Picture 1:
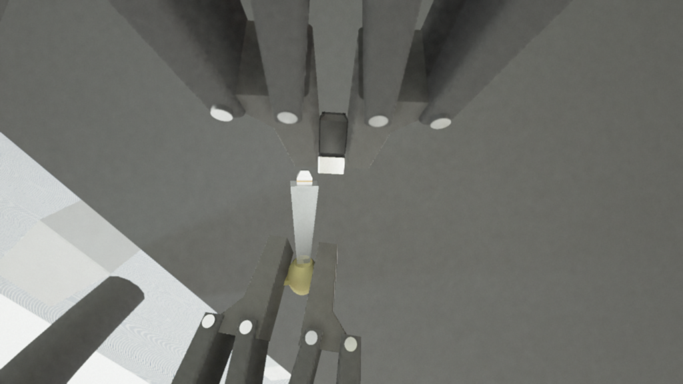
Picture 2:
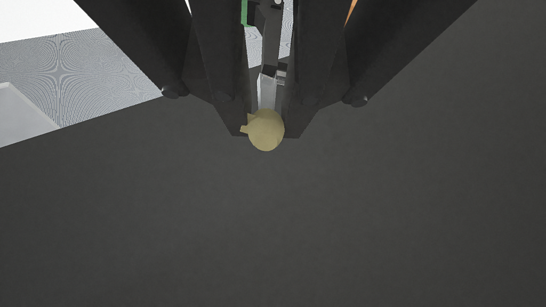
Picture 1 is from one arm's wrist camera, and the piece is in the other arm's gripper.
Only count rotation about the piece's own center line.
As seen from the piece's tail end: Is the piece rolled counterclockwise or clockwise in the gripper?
clockwise

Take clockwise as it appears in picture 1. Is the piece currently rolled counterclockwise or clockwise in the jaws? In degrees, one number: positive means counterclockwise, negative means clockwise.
+19
